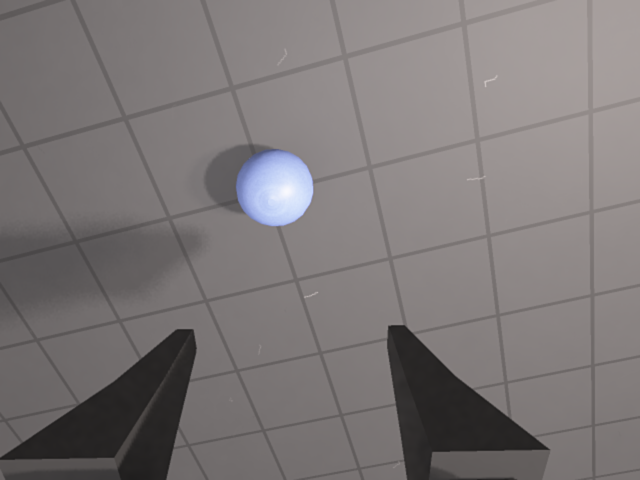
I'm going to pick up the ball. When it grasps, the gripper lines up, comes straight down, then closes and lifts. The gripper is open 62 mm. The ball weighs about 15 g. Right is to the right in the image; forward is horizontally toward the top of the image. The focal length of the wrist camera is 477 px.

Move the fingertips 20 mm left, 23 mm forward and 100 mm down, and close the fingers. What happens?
It's held firmly, and lifts cleanly.
